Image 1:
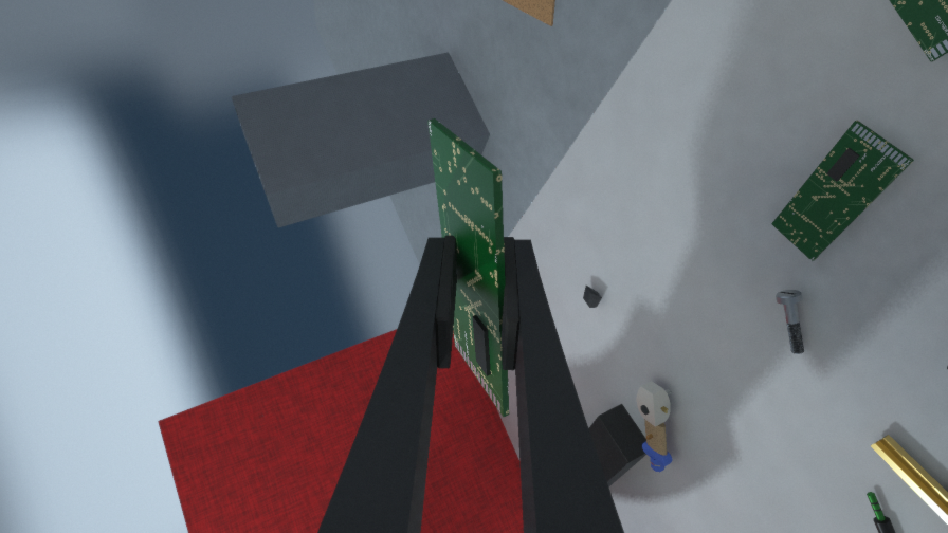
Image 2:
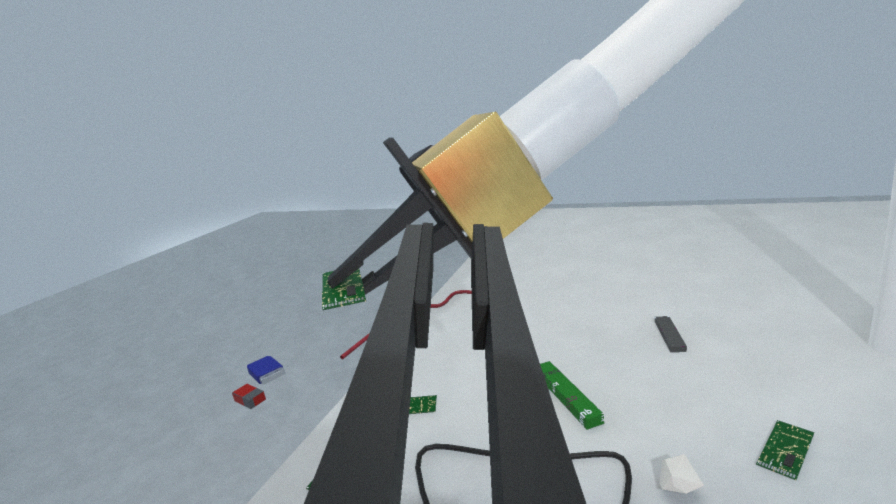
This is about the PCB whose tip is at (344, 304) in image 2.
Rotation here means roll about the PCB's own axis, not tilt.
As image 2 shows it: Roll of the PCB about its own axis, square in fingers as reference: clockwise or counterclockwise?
clockwise

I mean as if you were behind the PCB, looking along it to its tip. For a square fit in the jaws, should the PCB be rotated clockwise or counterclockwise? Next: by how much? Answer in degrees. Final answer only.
clockwise, 28 deg
